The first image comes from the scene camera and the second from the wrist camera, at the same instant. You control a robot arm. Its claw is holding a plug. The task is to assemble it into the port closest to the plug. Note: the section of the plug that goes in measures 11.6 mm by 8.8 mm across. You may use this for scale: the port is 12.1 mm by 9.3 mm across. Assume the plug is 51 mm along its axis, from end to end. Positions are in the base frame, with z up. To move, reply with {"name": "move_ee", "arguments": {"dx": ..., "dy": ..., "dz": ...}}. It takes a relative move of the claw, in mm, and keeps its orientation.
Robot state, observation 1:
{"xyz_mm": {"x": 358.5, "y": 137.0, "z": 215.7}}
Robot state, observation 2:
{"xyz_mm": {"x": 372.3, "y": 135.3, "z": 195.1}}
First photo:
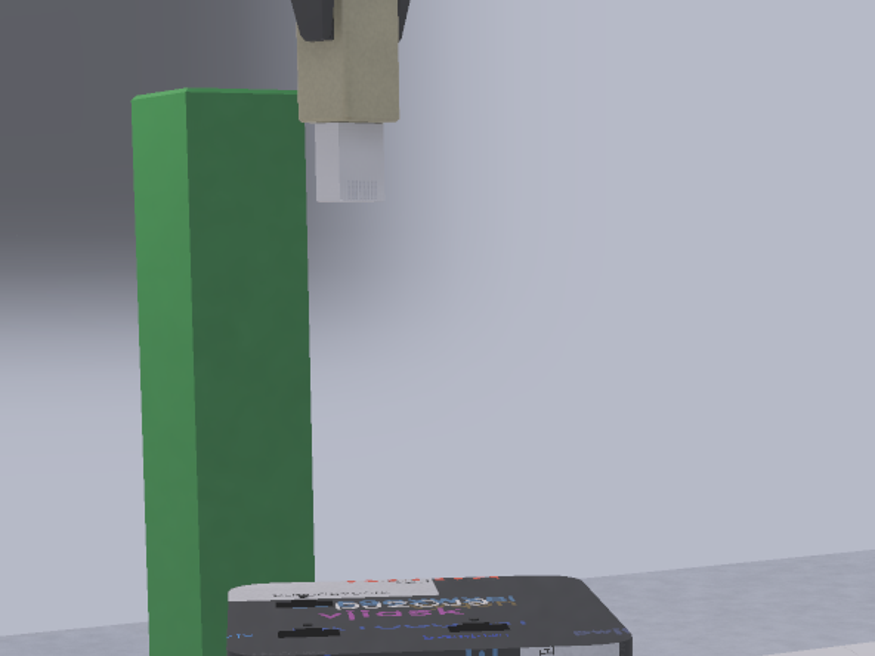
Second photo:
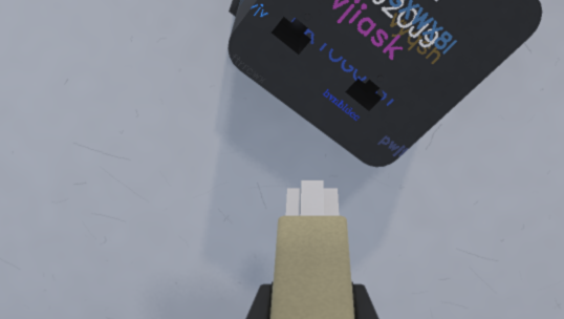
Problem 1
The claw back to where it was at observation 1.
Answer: {"name": "move_ee", "arguments": {"dx": -13.8, "dy": 1.7, "dz": 20.6}}
